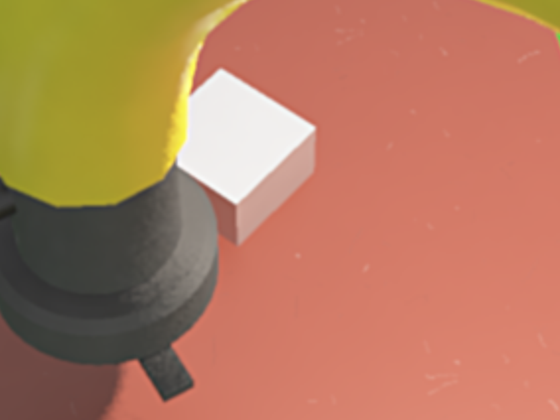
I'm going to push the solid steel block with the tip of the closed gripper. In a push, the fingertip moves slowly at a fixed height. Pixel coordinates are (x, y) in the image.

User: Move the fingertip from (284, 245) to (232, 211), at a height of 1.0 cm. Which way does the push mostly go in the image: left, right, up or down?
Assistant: left

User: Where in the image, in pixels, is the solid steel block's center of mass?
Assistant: (229, 156)

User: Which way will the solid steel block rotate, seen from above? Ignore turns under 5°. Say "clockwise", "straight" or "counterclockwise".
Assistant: clockwise
